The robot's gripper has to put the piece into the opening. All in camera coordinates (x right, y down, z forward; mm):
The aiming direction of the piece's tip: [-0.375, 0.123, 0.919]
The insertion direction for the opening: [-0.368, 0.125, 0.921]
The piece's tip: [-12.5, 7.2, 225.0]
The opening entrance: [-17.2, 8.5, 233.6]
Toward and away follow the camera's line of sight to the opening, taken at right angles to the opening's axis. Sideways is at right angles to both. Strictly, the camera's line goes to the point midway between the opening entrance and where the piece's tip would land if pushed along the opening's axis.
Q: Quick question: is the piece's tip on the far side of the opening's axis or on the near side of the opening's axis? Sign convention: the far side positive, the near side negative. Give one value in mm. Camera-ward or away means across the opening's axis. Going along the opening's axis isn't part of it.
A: +1.2
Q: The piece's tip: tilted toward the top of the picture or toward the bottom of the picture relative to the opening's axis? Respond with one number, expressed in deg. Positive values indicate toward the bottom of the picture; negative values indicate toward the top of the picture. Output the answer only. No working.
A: 0
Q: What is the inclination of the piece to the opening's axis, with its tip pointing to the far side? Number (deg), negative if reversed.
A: 0
